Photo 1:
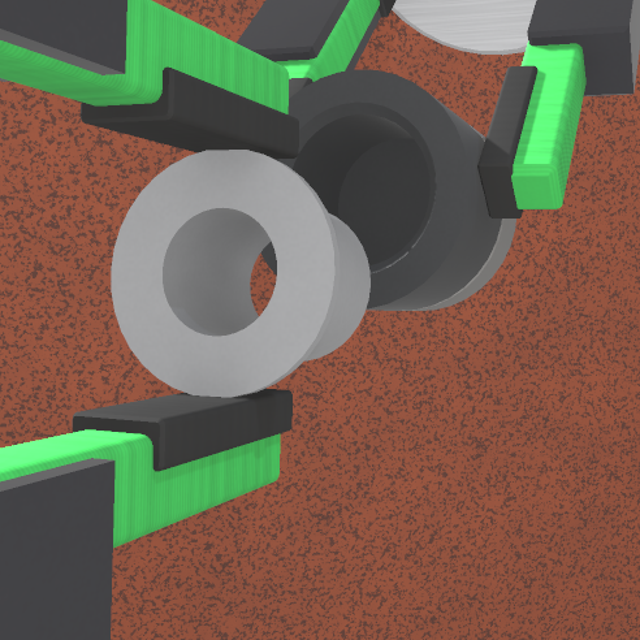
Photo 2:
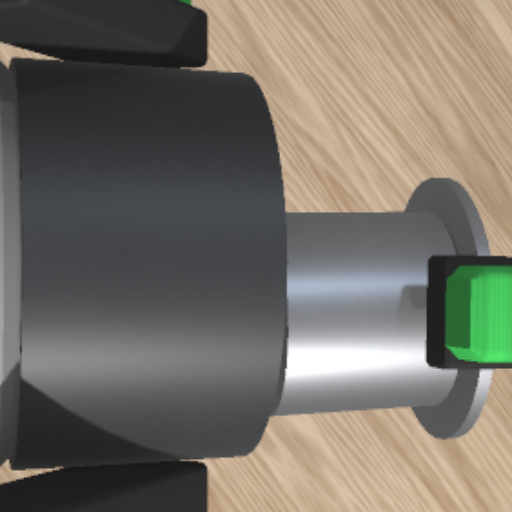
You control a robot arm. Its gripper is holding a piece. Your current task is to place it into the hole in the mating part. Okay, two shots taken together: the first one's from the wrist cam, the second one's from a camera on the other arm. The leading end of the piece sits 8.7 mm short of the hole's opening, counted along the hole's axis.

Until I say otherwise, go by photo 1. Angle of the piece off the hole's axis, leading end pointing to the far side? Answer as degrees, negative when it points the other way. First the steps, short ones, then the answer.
If it were straight, the piece would be seen about 28° from end-on
It's seen about 27° from end-on
Its tail end leans 28 - 27 = 1° to the near side, so its leading end points to the far side
=> 1
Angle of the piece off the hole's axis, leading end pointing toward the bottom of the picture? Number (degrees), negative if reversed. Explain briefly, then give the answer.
Leading end at (298, 284)
20 mm back along its center line: (246, 275)
If it were straight, that would be at (243, 279)
The difference has a component of 4.4 px toward the top of the picture
At about 5.79 px/mm, that's 4.4 / 5.79 = 0.8 mm
Its tail end leans asin(0.8 / 20) = 2° that way, so its leading end points toward the bottom of the picture
=> 2
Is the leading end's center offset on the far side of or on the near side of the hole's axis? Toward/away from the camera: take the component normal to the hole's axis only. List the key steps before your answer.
Photo 1: leading end at (298, 284), hole at (353, 189)
Photo 2: leading end at (264, 314), hole at (236, 265)
Let g be the gap along the axis, d the offset away from photo 1's camera, and s the offset downward in photo 1
s ≈ 20.8 mm
In photo 1 it looks 4.2 mm out along the axis: 0.43 g + 0.89 d - 0.13 s = 4.2
In photo 2 it looks 4.0 mm out along the axis: 0.97 g + 0.04 d - 0.22 s = 4.0
Solving: g = 8.7 mm, d = 3.6 mm
=> far side
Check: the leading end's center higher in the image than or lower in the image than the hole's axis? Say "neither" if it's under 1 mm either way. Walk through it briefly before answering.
Leading end at (298, 284), hole at (353, 189)
Gap along the axis ≈ 8.7 mm
Pushed straight in, it lands at (318, 285)
Its miss has a component of 101.6 px toward the bottom of the picture
Scale that way ≈ 4.89 px/mm
Offset = 101.6 / 4.89 = 20.8 mm
=> lower
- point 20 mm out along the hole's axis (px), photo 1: (308, 173)
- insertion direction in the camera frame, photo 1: [0.28, 0.04, 0.96]
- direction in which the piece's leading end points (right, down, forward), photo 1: [0.25, 0.08, 0.96]
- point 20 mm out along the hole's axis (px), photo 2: (381, 265)
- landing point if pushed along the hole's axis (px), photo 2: (205, 315)
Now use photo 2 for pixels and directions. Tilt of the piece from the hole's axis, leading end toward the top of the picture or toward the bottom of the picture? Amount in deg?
1° down
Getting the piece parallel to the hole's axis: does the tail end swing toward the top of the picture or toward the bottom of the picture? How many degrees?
1° down
